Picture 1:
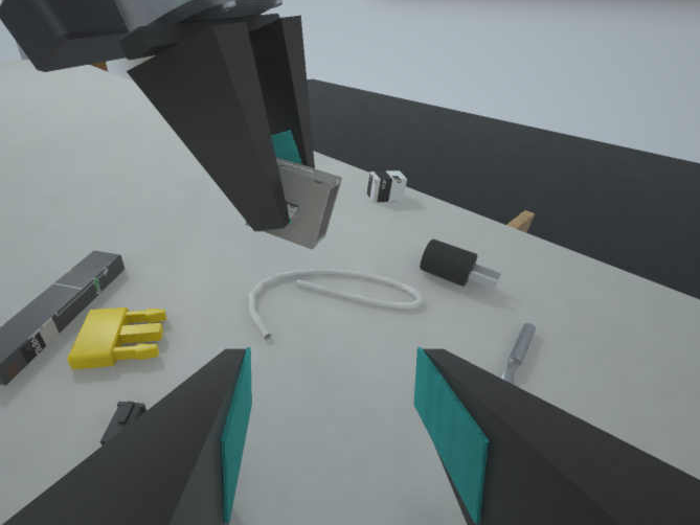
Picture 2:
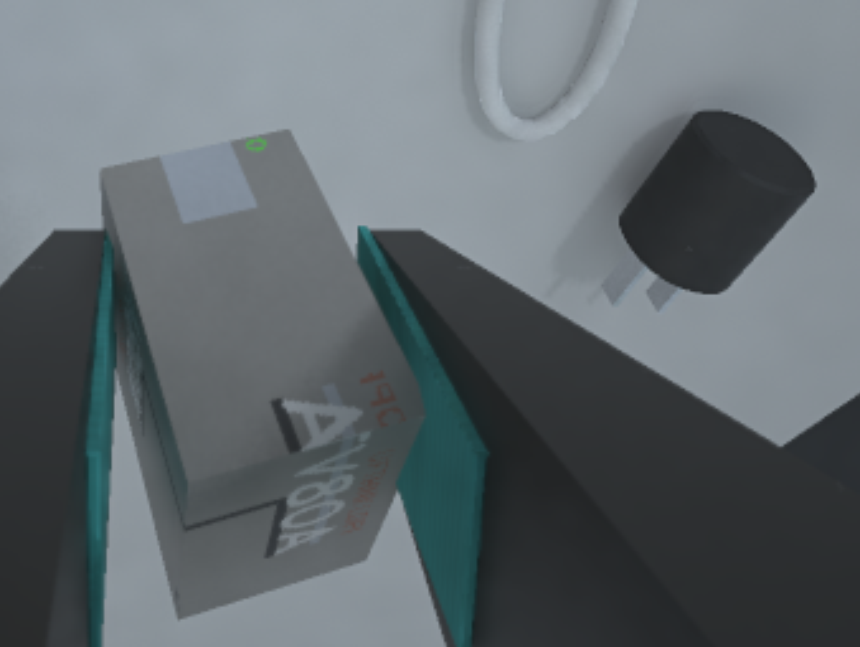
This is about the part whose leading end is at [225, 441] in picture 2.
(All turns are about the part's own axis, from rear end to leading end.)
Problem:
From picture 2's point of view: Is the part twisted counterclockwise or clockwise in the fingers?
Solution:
counterclockwise
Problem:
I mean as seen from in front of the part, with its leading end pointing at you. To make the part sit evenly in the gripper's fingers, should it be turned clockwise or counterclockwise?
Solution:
counterclockwise
